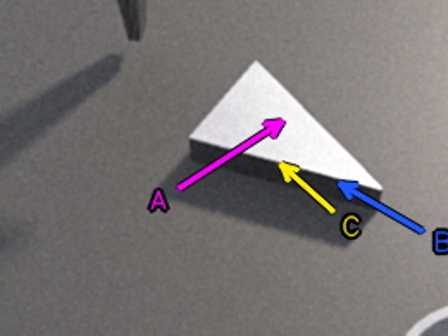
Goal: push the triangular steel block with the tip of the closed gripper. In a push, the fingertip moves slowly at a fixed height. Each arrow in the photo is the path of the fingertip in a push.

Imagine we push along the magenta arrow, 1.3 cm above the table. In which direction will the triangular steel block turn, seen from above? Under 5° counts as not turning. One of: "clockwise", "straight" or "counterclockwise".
clockwise
